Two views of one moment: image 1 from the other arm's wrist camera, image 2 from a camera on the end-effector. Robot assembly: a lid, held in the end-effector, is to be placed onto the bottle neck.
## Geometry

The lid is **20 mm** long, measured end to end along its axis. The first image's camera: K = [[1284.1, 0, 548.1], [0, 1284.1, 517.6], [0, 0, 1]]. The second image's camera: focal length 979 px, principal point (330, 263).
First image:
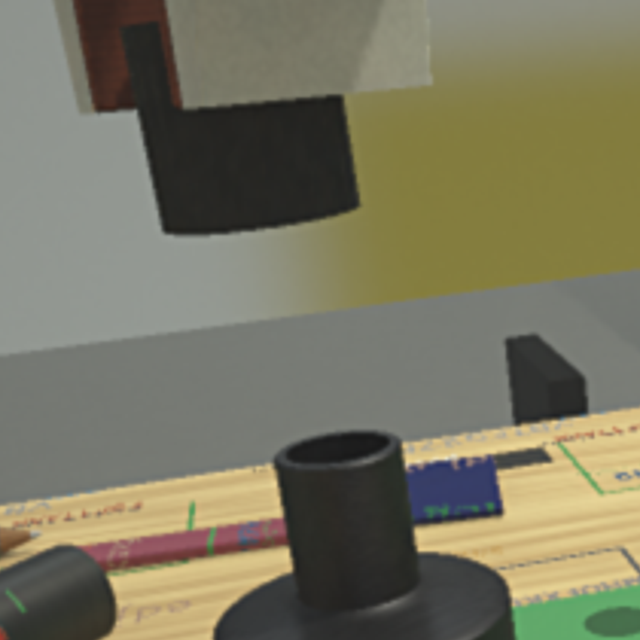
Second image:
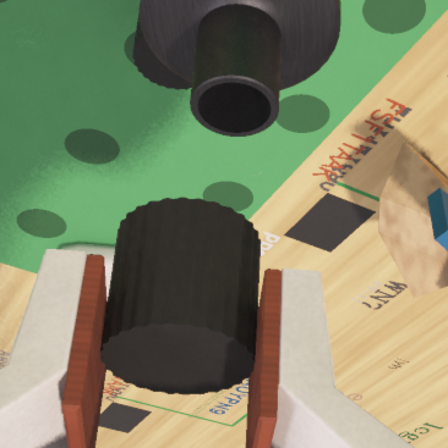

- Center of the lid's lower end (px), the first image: (262, 218)
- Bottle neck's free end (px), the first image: (337, 448)
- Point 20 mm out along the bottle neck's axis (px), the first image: (309, 269)
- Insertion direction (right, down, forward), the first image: [0.09, 0.93, 0.34]
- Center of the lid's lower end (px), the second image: (189, 240)
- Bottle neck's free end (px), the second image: (234, 108)
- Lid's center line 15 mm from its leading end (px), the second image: (181, 328)
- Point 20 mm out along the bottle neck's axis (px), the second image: (227, 206)
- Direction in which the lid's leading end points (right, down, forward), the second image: [0.00, -0.84, 0.55]
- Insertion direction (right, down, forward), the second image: [0.00, -0.83, 0.56]
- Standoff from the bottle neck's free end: 25 mm
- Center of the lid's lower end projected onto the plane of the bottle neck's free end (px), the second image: (201, 113)
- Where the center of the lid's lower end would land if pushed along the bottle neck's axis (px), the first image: (301, 444)

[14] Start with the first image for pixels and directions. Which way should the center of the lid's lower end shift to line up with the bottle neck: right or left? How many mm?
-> 4 mm right

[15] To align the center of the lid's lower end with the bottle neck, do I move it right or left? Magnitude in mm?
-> 4 mm right

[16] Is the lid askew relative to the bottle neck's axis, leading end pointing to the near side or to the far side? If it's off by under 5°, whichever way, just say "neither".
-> neither

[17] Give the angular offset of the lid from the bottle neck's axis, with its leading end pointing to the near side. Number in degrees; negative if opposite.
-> -0.4

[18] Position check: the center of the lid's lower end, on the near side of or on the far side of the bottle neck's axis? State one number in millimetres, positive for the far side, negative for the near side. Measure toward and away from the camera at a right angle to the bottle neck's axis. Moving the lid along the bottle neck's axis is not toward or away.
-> 4

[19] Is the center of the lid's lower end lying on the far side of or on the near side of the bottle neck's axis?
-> Far side
